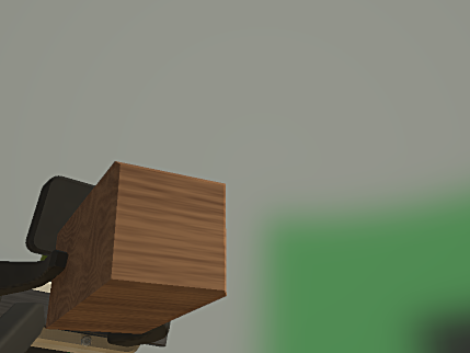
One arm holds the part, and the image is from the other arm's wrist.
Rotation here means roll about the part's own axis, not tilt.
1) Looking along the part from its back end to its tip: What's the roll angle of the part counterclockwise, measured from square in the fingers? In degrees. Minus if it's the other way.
-7
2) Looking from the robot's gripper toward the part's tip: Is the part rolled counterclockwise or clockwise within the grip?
Clockwise
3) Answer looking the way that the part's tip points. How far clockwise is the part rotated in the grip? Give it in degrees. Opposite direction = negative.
7
